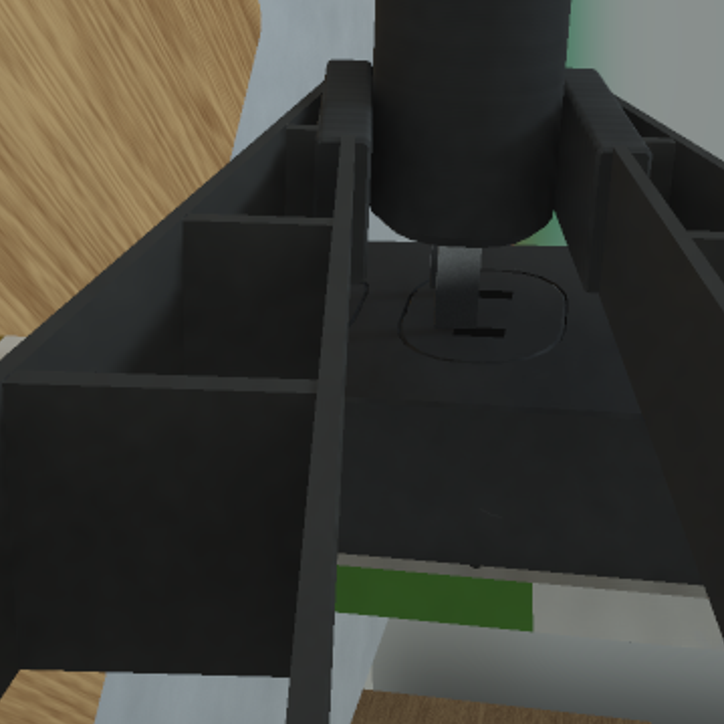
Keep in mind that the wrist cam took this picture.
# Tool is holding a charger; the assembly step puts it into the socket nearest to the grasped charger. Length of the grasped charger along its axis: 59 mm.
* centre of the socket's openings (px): (484, 312)
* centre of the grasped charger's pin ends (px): (451, 307)
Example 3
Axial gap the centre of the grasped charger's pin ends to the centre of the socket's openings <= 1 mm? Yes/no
yes
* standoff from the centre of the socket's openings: 0.7 mm
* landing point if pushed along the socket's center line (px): (452, 311)
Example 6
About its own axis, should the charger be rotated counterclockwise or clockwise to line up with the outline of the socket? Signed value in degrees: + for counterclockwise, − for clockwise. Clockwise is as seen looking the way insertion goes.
-12
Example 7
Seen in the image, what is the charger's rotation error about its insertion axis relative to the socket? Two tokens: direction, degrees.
anticlockwise 12
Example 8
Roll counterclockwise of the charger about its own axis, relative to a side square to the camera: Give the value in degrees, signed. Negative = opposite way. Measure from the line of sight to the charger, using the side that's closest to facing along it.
5
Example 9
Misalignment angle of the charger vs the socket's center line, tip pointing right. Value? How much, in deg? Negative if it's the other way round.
-6
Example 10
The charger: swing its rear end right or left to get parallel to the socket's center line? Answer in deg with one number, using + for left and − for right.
6
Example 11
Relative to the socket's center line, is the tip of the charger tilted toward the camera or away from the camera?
away
